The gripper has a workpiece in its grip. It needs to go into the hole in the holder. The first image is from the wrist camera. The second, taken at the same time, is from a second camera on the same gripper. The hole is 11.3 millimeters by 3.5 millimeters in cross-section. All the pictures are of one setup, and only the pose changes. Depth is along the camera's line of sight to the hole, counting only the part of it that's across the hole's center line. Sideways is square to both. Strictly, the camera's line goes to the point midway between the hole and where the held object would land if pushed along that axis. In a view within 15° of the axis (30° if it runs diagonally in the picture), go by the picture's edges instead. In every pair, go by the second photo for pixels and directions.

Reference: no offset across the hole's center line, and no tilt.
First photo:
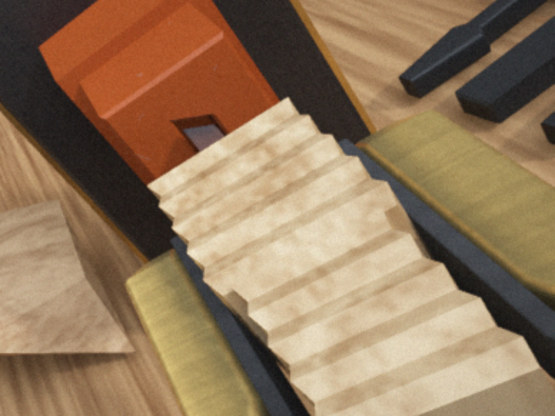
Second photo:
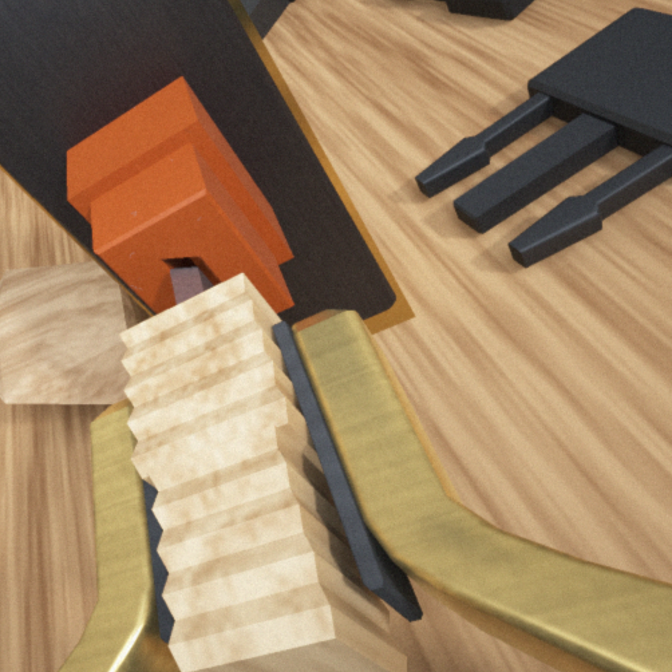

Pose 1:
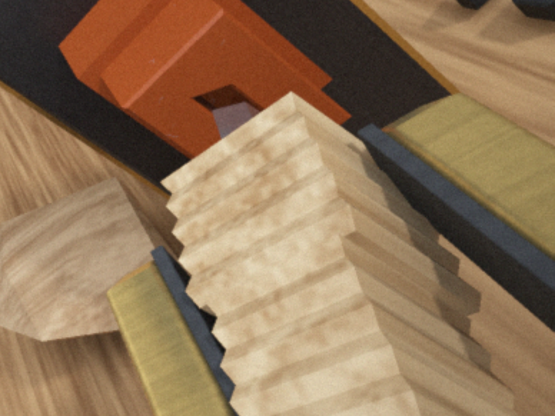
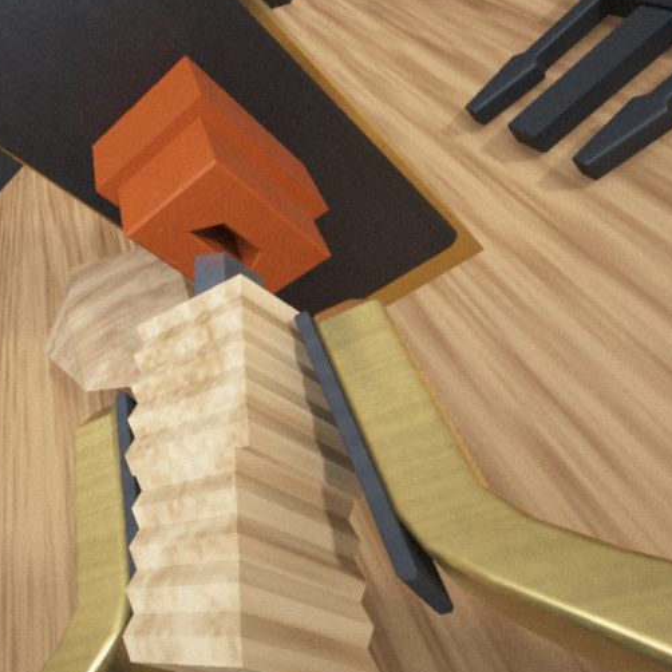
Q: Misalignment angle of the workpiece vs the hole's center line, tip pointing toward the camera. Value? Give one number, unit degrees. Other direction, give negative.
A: 5
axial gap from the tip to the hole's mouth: 0.0058 m

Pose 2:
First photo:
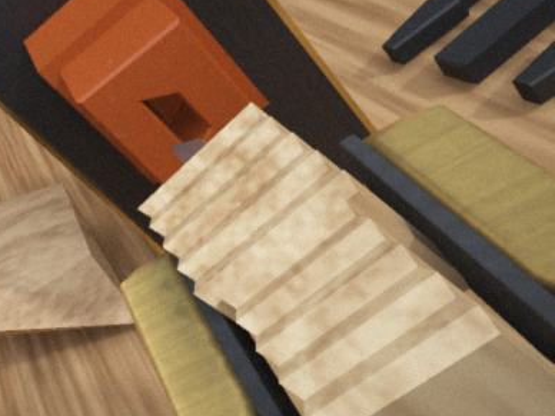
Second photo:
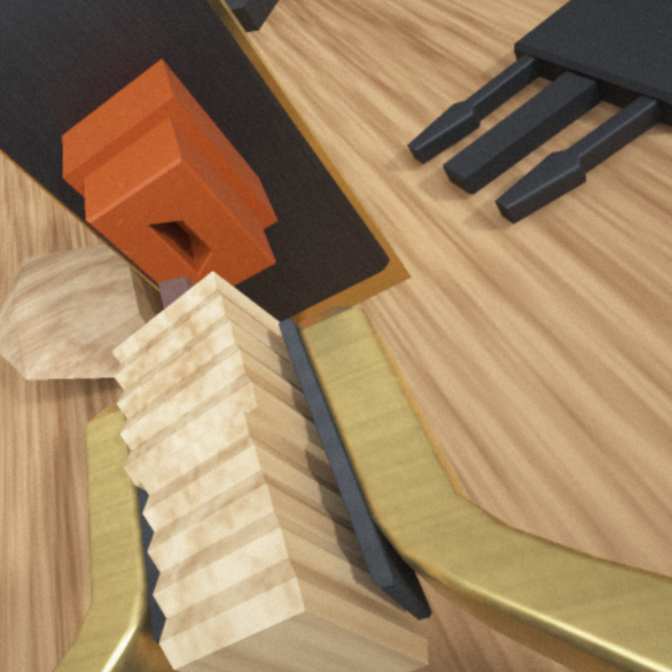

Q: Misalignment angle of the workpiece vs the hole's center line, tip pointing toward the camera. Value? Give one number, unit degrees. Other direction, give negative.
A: -5
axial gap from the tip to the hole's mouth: 0.0087 m

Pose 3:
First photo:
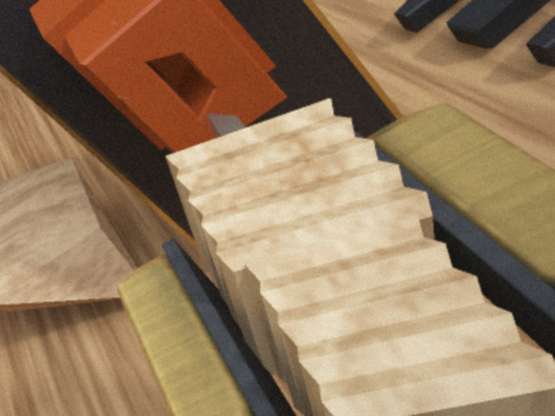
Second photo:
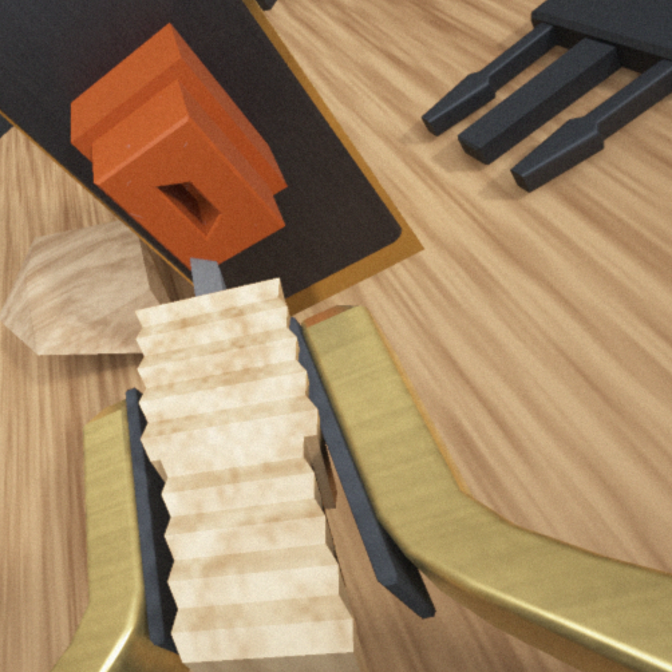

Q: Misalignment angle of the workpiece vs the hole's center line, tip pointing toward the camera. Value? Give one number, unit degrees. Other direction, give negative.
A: 1
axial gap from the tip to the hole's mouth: 0.0118 m

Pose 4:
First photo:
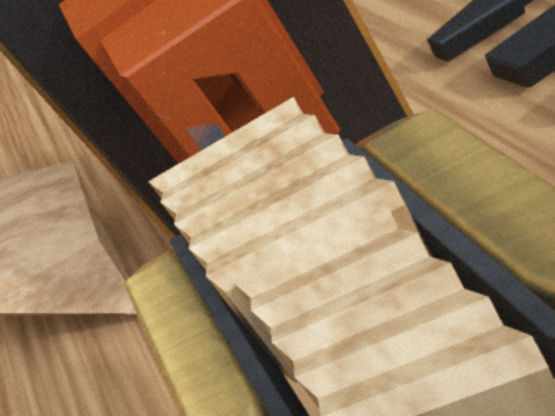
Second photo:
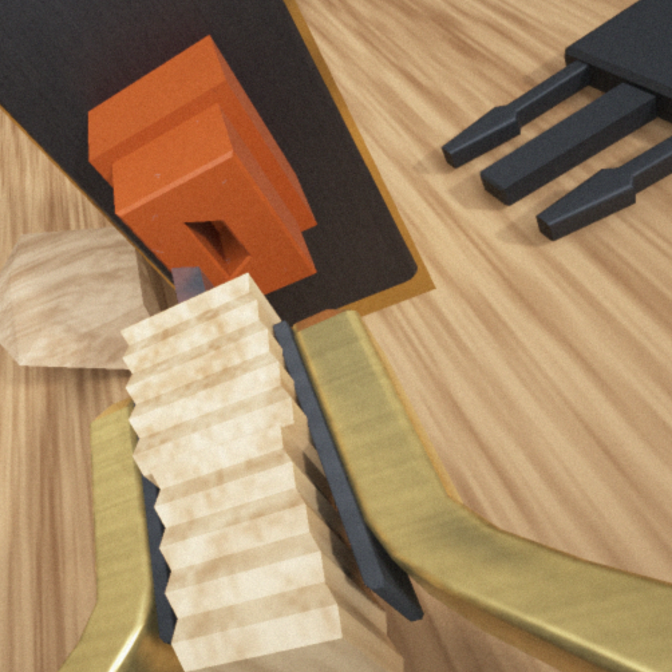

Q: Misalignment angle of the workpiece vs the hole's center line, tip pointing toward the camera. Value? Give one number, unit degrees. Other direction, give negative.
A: -2
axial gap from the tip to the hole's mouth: 0.0029 m

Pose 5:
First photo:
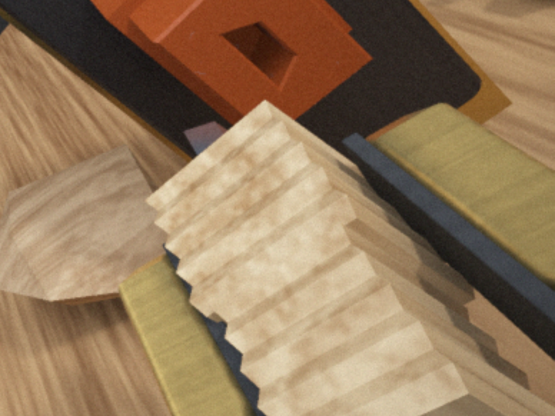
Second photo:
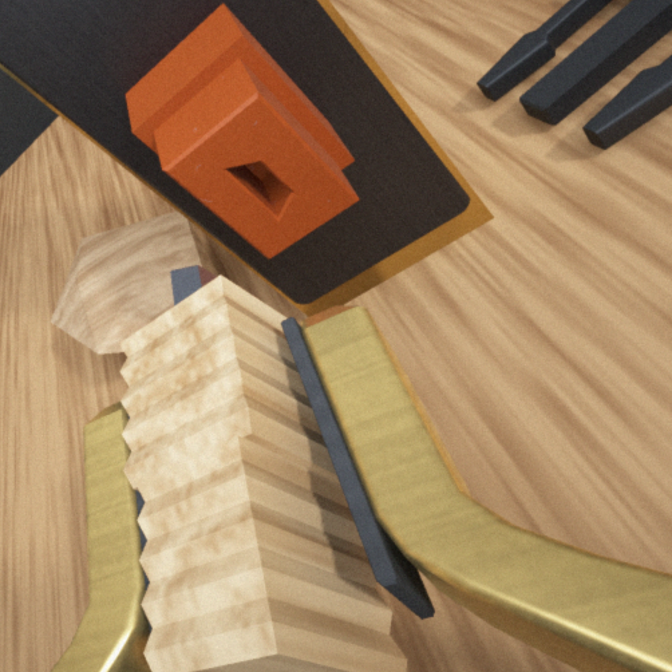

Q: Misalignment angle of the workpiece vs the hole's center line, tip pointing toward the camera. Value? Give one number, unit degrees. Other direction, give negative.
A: 2
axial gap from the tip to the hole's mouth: 0.0118 m
